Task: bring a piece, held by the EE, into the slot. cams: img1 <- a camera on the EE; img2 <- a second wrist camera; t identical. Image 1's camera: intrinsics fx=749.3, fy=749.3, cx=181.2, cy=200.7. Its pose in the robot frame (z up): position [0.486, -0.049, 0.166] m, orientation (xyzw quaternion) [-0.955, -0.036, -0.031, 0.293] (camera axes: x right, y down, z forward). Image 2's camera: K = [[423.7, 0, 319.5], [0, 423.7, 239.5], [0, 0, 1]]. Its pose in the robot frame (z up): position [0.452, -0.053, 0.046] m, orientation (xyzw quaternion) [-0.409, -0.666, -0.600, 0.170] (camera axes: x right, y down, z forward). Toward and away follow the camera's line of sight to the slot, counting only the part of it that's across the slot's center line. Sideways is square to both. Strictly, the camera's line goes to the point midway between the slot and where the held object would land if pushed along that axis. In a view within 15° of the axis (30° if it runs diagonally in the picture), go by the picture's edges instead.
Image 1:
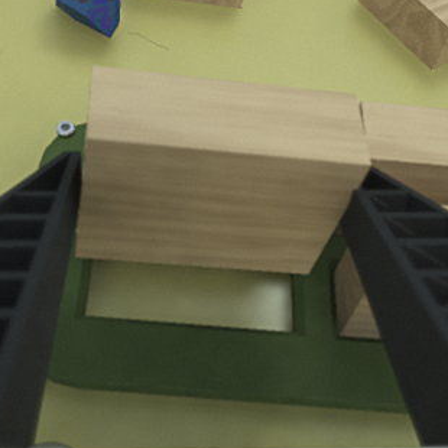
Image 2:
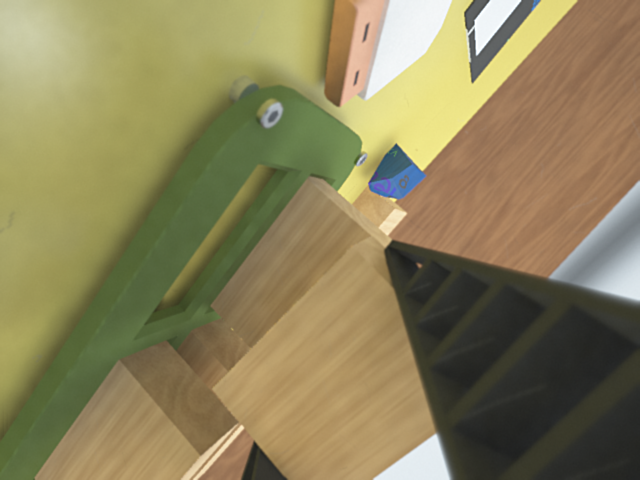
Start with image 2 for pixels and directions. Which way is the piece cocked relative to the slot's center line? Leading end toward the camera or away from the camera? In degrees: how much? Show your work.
Leading end at (291, 312)
30 mm back along its center line: (382, 412)
If it were straight, that would be at (388, 408)
The difference has a component of 1.6 px away from the camera
At about 0.69 px/mm, that's 1.6 / 0.69 = 2.3 mm
Its back end leans asin(2.3 / 30) = 4° that way, so its leading end points toward the camera
=> toward, 4°
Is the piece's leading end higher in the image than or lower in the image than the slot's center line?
higher
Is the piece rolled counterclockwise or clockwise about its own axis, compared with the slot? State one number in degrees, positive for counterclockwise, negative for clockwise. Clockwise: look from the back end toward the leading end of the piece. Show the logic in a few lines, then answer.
Across its leading end, its midline runs from (231, 373) to (363, 240)
Matched to the slot, that would run from (228, 375) to (364, 239)
So it's rolled about 3° counterclockwise
=> 3
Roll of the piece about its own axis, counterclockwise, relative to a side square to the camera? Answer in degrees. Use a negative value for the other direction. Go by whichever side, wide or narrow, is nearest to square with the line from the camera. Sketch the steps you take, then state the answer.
Across its leading end, its midline runs from (231, 373) to (363, 240)
Square to the camera, that would run from (210, 387) to (367, 242)
So it's rolled about 29° counterclockwise
=> 29
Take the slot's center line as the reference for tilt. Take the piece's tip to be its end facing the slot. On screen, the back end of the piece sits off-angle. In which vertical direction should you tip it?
Up
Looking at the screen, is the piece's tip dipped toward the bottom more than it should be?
No
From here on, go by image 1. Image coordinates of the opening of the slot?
(192, 286)
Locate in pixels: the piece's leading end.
(193, 231)
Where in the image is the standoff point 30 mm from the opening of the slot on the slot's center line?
(206, 218)
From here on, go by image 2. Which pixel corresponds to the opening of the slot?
(219, 253)
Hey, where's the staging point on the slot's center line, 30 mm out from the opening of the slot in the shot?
(306, 341)
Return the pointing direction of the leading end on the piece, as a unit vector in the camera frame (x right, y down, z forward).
[-0.68, -0.72, 0.16]
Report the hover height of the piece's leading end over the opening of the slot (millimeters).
22.9 mm
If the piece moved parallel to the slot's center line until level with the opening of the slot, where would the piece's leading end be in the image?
(226, 247)
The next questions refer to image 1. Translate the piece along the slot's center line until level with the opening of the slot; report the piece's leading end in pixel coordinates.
(184, 281)
